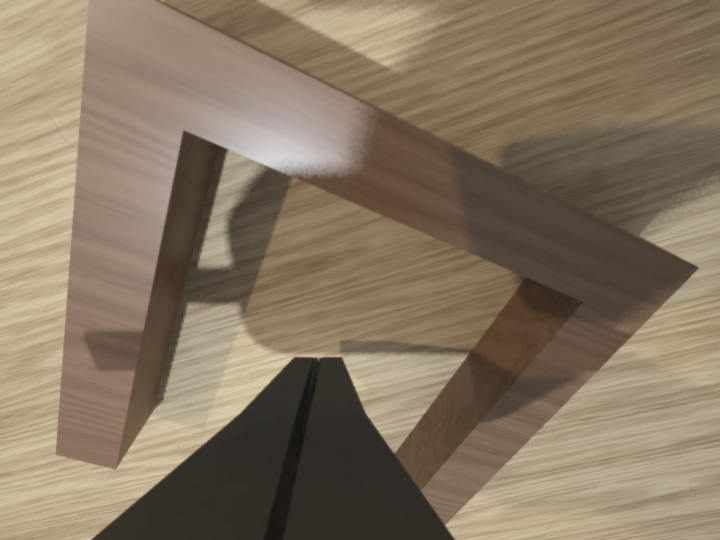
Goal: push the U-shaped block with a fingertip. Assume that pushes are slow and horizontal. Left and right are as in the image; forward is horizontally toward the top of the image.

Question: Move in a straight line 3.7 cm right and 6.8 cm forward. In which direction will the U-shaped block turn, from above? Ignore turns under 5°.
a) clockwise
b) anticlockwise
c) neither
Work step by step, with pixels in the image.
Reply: The push goes from [319, 366] to [525, 49].
In the image, it goes mostly up.
The center of mass is at [349, 309]. Projected to the push's height, it's at [349, 316].
The push's line passes through the center of mass.
Pushing up, through the center of mass, slides it with almost no turn.
Answer: c

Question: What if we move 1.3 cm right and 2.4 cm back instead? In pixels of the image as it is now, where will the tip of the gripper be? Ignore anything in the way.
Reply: [371, 431]
